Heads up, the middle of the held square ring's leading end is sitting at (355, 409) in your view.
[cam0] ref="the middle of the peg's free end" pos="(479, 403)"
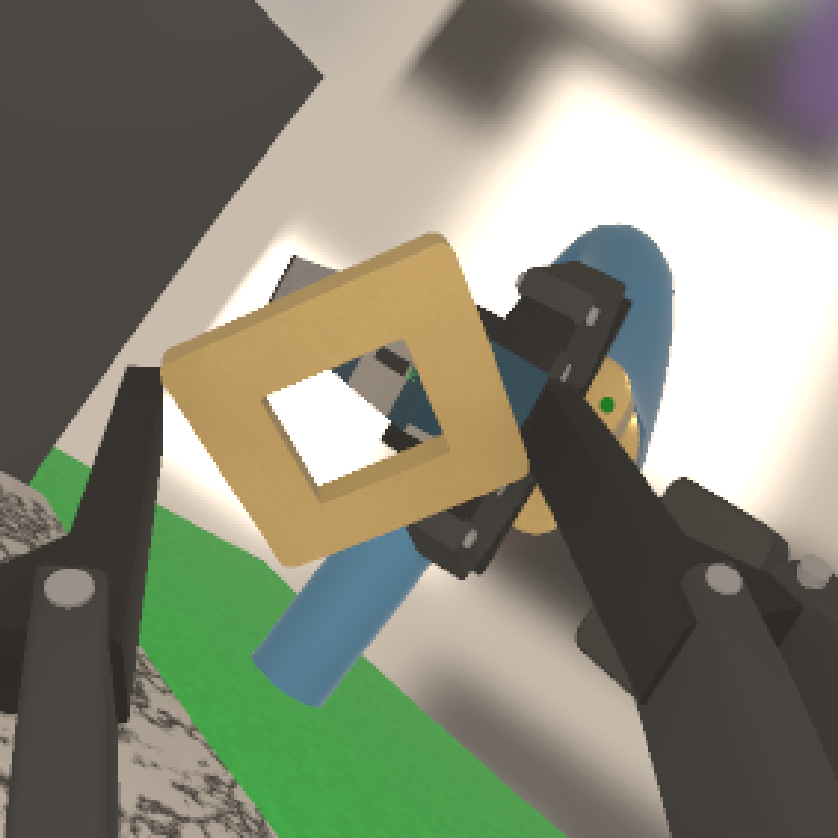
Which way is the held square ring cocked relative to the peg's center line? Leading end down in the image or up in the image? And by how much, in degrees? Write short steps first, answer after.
Leading end at (355, 409)
10 mm back along its center line: (364, 448)
If it were straight, that would be at (377, 429)
The difference has a component of 19.6 px down in the image
At about 6.77 px/mm, that's 19.6 / 6.77 = 2.9 mm
Its tail end leans asin(2.9 / 10) = 17° that way, so its leading end points up in the image
Final answer: Up, 17°

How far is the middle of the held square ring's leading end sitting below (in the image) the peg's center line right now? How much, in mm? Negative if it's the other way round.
-3.4

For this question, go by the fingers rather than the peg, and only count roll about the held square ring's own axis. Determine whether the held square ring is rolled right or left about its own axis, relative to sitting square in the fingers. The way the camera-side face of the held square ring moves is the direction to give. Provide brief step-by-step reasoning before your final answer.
Across its leading end, its midline runs from (226, 462) to (488, 352)
Square in the fingers, that would run from (210, 403) to (490, 413)
So it's rolled about 30° left
Final answer: Left

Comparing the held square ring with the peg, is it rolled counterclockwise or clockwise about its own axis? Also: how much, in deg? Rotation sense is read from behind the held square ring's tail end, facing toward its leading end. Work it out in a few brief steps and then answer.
Across its leading end, its midline runs from (226, 462) to (488, 352)
Matched to the peg, that would run from (280, 506) to (440, 295)
So it's rolled about 34° clockwise
Final answer: Clockwise, 34°

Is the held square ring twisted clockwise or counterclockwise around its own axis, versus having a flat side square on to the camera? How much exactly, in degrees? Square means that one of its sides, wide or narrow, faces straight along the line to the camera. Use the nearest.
Counterclockwise, 11°

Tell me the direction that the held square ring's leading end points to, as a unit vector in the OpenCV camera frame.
[0.00, -0.50, 0.87]

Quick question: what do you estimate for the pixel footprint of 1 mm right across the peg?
5.0

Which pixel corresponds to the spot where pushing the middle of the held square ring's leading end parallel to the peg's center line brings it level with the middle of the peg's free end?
(335, 391)
